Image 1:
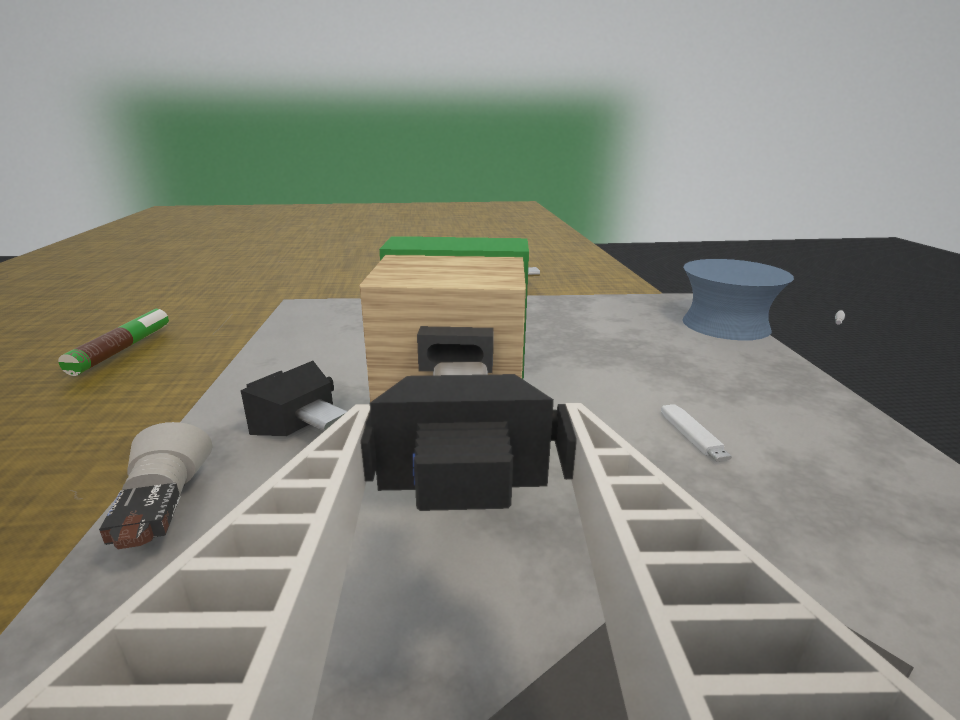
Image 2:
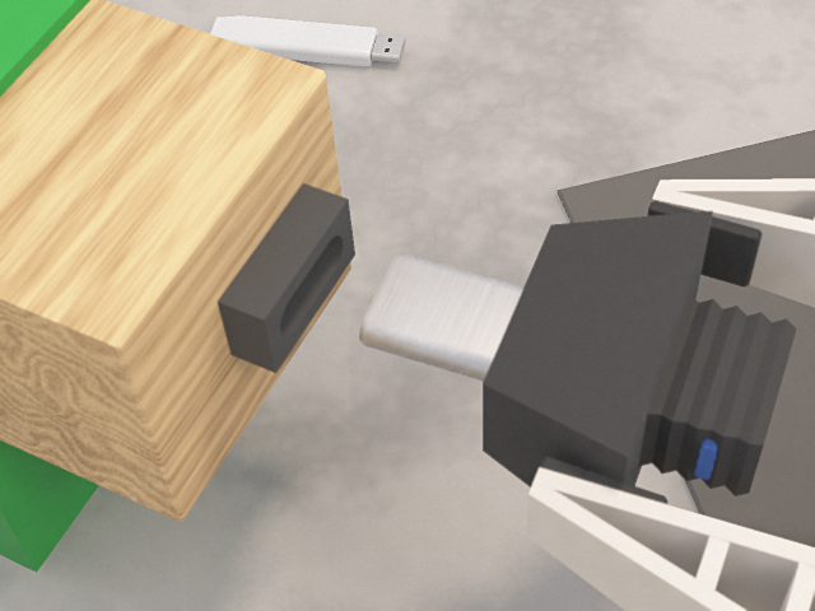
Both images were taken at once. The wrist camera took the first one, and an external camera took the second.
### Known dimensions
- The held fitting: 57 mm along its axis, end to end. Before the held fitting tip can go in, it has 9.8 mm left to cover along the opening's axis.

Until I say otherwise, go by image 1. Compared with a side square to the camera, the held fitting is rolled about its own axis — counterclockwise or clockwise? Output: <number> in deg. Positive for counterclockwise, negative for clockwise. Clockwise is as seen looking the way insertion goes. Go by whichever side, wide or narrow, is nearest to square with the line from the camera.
-1

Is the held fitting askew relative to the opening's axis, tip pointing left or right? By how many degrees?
5 degrees left

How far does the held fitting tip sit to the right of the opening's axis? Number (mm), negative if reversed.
2.6

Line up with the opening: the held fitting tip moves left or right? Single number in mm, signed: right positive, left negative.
-2.6
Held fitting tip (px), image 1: (460, 369)
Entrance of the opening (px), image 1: (455, 354)
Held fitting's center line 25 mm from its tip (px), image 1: (461, 410)
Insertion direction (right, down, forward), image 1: [0.05, -0.42, 0.91]
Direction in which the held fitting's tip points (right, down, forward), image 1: [-0.05, -0.42, 0.90]
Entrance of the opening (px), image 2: (312, 285)
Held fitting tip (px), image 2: (380, 297)
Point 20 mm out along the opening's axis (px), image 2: (435, 332)
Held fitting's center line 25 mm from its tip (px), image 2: (544, 345)
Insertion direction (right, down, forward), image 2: [-0.89, -0.33, 0.32]
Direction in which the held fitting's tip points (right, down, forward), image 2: [-0.93, -0.27, 0.26]
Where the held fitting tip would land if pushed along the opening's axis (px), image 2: (321, 275)
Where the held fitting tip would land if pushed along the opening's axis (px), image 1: (463, 356)

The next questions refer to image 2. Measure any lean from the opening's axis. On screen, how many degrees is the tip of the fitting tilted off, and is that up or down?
4°, down

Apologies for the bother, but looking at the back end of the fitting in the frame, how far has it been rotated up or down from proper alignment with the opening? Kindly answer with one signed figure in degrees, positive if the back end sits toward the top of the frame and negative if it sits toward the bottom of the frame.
+4°
